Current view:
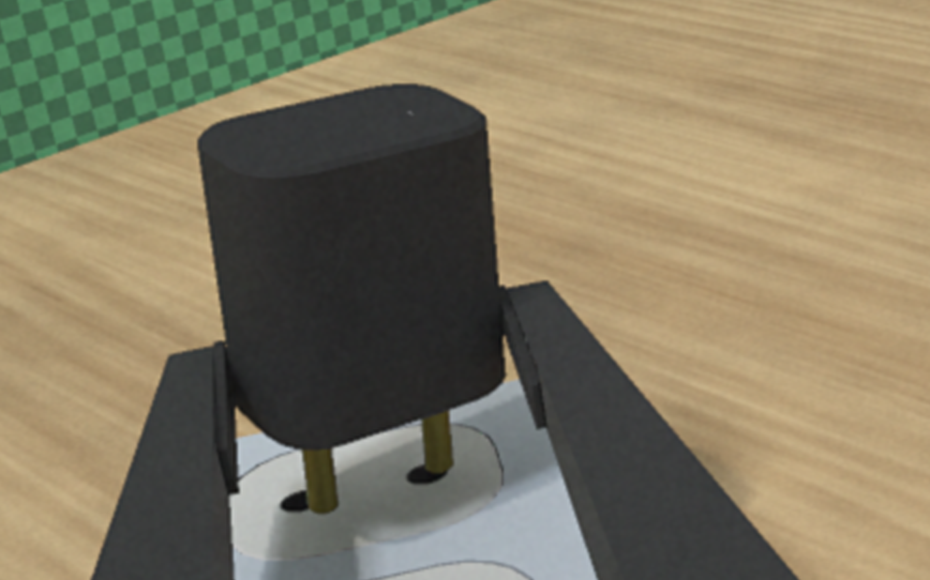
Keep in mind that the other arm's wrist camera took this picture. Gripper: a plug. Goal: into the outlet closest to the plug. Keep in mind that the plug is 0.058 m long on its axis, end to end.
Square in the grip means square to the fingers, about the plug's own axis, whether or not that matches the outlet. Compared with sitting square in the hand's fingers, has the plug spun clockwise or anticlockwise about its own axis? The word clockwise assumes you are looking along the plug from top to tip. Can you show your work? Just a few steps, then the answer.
Across its tip, its midline runs from (311, 513) to (452, 463)
Square in the fingers, that would run from (303, 499) to (461, 476)
So it's rolled about 22° anticlockwise
Answer: Anticlockwise

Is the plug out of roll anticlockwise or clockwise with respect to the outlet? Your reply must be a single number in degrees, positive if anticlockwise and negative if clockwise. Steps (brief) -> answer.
Across its tip, its midline runs from (311, 513) to (452, 463)
Matched to the outlet, that would run from (303, 499) to (461, 476)
So it's rolled about 22° anticlockwise
Answer: +22

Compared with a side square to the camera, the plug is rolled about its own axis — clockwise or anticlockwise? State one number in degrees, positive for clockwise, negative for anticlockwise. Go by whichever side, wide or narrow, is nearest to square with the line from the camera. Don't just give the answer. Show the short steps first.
Across its tip, its midline runs from (311, 513) to (452, 463)
Square to the camera, that would run from (303, 498) to (461, 477)
So it's rolled about 24° anticlockwise
Answer: -24

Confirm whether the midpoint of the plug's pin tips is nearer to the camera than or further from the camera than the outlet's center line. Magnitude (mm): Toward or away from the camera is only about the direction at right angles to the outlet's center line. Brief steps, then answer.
Tip at (383, 487), outlet at (364, 487)
Gap along the axis ≈ 2.3 mm
Pushed straight in, it lands at (385, 500)
Its miss has a component of 17.9 px nearer to the camera
Scale that way ≈ 3.3 px/mm
Offset = 17.9 / 3.3 = 5.4 mm
Answer: Nearer, 5.4 mm

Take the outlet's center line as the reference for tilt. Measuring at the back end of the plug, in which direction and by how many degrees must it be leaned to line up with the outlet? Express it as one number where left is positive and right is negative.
+5°

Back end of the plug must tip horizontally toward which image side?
Left

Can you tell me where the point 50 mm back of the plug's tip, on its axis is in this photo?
(349, 174)

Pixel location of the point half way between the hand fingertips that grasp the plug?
(365, 333)

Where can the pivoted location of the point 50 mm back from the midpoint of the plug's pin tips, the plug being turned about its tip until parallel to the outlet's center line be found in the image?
(319, 178)

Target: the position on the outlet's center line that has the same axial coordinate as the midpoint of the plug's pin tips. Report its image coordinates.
(361, 474)
